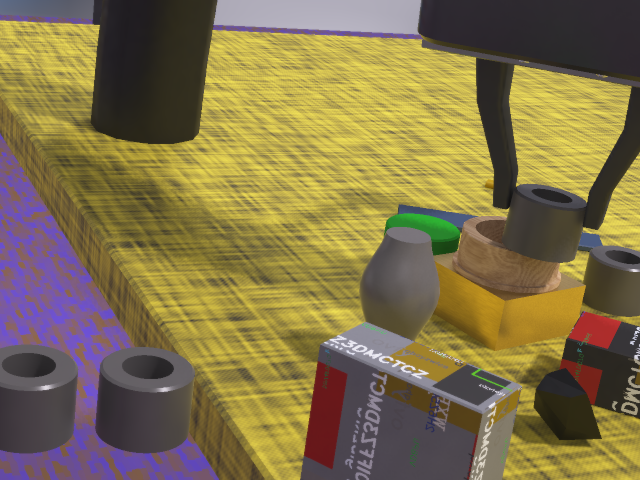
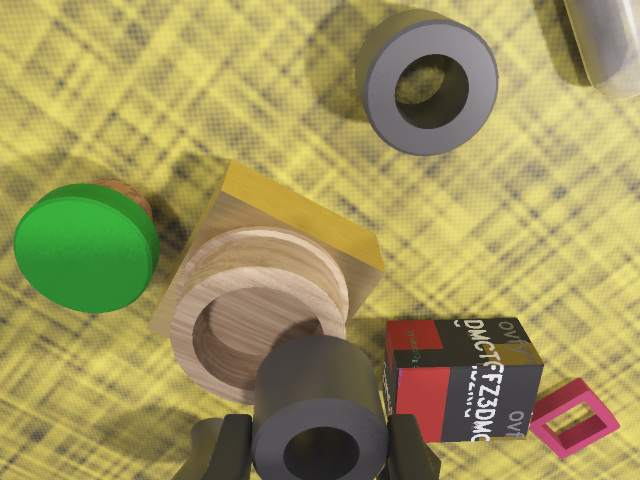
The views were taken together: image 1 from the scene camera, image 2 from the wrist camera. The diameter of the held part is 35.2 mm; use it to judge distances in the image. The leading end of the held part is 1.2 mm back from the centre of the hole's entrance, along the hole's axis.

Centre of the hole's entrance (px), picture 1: [513, 233]
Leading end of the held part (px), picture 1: [538, 248]
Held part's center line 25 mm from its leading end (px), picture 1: [551, 198]
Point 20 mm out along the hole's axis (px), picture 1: [521, 194]
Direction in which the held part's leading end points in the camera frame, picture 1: [-0.18, 0.93, 0.32]
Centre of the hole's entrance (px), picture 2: [258, 342]
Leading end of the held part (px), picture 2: [315, 384]
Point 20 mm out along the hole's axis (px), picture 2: [252, 393]
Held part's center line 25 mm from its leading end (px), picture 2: [321, 451]
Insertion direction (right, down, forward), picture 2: [-0.03, -0.47, 0.88]
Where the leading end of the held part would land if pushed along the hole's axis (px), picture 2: [315, 381]
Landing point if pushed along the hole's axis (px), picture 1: [537, 250]
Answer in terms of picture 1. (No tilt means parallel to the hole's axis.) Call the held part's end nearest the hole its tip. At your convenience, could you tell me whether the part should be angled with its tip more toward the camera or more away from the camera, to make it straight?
Away
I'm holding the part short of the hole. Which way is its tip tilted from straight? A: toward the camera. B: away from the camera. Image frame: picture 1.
A
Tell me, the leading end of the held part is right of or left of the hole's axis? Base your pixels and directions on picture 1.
Right
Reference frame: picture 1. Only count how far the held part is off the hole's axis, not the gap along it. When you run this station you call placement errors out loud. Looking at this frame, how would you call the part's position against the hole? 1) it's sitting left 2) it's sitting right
2
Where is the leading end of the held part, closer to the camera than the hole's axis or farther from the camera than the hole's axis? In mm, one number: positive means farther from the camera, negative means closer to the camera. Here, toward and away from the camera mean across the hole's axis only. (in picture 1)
-17.6
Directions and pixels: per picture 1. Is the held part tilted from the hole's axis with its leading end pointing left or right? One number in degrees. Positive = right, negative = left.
-3
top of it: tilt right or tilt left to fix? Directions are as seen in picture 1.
left
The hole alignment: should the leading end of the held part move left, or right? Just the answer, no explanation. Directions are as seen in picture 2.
Left
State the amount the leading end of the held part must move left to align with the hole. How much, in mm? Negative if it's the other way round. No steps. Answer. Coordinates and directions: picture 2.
16.6
